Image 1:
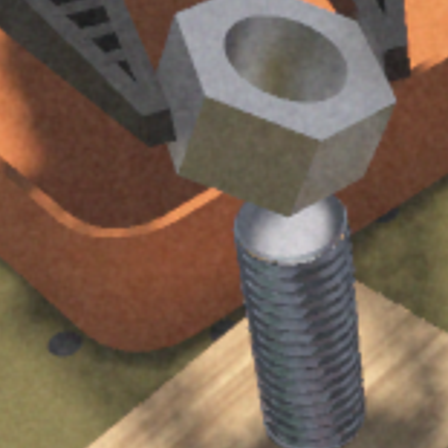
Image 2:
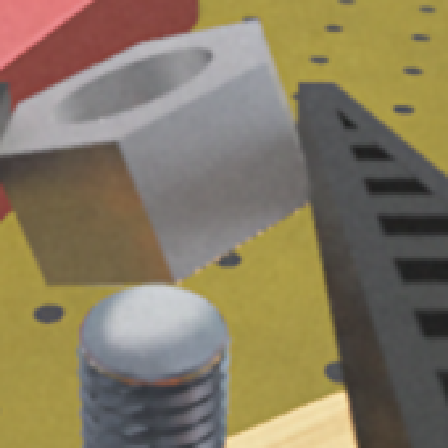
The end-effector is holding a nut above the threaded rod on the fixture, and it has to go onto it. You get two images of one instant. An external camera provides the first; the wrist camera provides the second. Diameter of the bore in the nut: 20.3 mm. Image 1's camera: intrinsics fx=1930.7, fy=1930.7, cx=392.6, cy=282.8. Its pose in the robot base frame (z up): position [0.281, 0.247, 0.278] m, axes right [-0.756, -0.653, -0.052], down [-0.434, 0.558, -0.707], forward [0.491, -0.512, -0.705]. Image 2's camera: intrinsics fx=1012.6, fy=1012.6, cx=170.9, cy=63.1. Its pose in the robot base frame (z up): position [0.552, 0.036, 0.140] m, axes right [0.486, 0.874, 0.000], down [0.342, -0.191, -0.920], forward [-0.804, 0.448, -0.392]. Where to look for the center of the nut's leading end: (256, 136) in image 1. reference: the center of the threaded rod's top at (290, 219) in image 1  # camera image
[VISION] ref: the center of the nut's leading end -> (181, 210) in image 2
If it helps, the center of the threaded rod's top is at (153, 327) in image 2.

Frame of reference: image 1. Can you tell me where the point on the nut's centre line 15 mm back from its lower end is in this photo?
(282, 67)

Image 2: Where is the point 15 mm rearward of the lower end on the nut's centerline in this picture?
(137, 99)

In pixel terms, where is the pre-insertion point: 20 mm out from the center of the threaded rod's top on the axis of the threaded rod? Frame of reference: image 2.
(152, 192)

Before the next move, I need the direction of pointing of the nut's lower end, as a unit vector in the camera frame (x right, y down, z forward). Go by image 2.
[0.35, 0.90, 0.25]

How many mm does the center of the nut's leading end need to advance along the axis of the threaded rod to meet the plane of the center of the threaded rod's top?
18.3 mm

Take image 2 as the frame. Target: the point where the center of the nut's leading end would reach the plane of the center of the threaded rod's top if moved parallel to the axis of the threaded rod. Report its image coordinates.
(181, 334)

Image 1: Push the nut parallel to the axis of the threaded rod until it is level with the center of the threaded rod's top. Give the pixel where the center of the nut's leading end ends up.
(267, 219)

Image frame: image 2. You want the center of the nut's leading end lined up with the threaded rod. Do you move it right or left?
Left

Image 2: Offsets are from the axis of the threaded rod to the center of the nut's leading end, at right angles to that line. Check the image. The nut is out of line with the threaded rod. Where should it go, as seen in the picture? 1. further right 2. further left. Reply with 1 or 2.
2

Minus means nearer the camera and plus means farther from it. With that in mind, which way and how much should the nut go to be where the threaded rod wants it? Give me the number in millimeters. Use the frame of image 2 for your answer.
+1.5 mm

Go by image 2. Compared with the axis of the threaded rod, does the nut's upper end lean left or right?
Left

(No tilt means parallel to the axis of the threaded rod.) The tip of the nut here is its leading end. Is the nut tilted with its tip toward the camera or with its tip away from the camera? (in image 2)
It's tilted 8° with its tip toward the camera.

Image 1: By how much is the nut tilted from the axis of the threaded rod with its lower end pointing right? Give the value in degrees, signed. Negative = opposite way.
-22
